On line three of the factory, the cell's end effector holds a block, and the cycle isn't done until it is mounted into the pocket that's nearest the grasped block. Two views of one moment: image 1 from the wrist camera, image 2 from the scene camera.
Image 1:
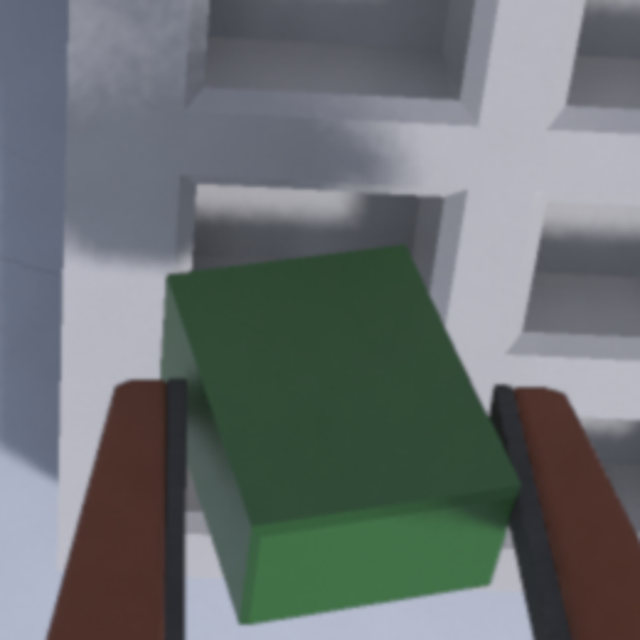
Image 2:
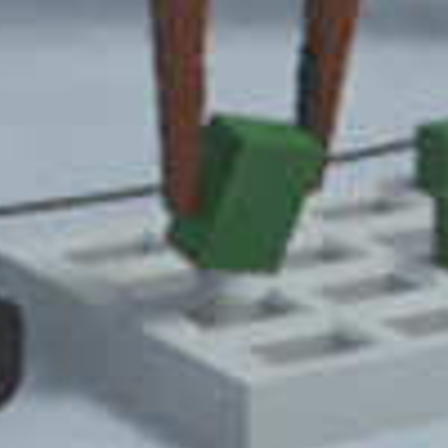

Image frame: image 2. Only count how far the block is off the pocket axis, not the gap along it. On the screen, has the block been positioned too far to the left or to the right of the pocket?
It has been positioned too far to the left.
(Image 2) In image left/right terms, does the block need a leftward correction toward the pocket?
No
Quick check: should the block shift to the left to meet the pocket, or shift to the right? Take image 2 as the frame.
It should shift to the right.
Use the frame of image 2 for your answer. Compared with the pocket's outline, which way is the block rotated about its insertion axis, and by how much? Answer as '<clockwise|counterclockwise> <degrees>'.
counterclockwise 2
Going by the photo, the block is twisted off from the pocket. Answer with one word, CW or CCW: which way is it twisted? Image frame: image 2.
CCW
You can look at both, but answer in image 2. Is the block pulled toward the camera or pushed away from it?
pulled
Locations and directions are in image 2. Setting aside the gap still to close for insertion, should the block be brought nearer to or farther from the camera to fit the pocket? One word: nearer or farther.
farther
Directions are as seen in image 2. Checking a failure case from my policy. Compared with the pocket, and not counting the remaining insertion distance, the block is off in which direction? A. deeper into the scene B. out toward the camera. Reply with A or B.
B
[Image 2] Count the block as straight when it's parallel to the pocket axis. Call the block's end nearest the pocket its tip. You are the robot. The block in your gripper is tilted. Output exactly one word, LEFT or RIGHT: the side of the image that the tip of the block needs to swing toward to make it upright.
RIGHT
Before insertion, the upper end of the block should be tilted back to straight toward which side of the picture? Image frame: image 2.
Left
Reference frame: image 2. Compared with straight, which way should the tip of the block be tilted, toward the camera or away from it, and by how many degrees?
Toward the camera, 3°
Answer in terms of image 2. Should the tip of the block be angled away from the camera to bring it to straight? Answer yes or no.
no
